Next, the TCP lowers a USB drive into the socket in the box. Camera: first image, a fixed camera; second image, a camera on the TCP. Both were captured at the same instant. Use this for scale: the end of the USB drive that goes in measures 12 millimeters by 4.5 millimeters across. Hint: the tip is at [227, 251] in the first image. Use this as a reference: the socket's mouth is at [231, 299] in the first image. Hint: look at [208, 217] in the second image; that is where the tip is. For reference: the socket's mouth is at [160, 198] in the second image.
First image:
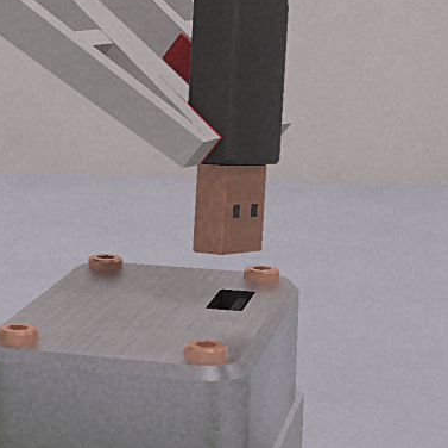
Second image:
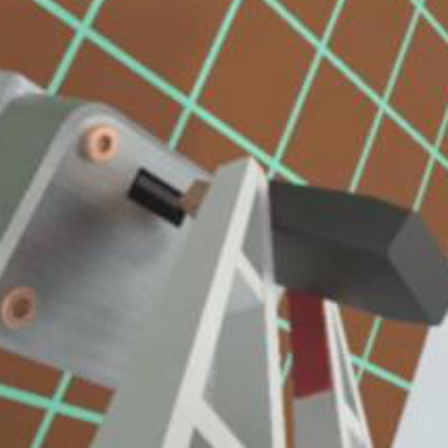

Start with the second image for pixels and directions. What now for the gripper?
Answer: Tilt the USB drive's back end 6° to the far side, pivoting on its tip. Twist it 18° counterclockwise, as seen from its back end. Move the USB drive 0.8 mm toward the top of the picture and 3.4 mm to the near side. Then guide it straight in.
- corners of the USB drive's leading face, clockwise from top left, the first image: [191, 252], [232, 248], [262, 251], [222, 255]
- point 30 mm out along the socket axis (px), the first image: [237, 82]
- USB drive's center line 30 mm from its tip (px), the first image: [240, 28]
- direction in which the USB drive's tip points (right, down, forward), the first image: [-0.05, 1.00, 0.04]
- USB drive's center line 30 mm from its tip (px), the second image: [363, 254]
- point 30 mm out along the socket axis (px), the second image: [315, 242]
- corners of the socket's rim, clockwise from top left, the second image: [140, 165], [193, 199], [179, 229], [125, 196]
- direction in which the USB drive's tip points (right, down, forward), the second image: [-0.65, 0.01, 0.76]
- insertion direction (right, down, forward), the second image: [-0.72, -0.06, 0.69]
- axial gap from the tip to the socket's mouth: 7.4 mm
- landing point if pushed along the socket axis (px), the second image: [174, 208]
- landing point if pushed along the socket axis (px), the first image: [226, 305]
